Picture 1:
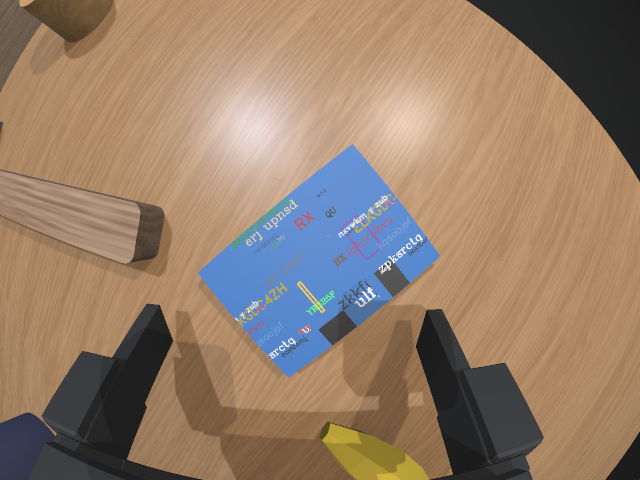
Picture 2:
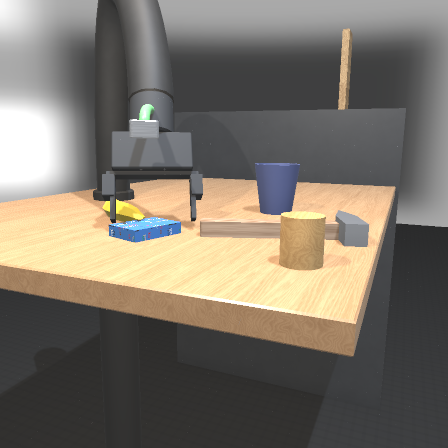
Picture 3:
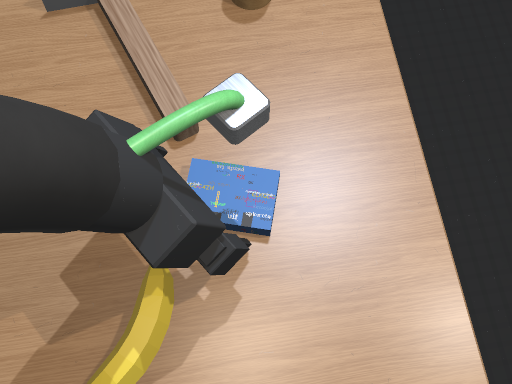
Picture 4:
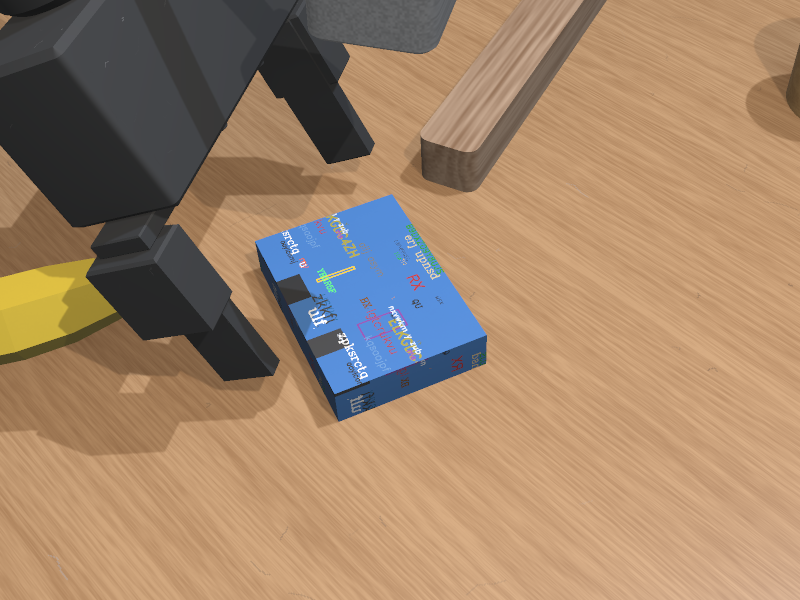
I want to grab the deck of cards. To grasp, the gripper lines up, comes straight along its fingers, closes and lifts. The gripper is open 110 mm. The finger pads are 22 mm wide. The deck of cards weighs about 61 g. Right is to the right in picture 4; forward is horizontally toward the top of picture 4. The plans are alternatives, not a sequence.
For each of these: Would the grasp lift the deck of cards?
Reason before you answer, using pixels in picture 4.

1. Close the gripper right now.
Open fingertips: [257, 365] and [349, 161]
Their height above the table: 15 mm
Way in: clear.
The fingers overlap it by 7 mm from their tips.
They meet a corner or a slope.
That's too steep for friction to hold.
Answer: No.

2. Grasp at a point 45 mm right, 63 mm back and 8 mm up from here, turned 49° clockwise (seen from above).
Open fingertips: [275, 432] and [569, 312]
Their height above the table: 22 mm
Way in: clear.
Between the pads: nothing. They close 2 mm short of it.
Answer: No.

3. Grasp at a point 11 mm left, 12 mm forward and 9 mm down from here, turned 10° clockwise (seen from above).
Open fingertips: [208, 348] and [347, 164]
Their height above the table: 5 mm
Way in: clear.
The fingers overlap it by 12 mm from their tips.
They meet a corner or a slope.
That's too steep for friction to hold.
Answer: No.
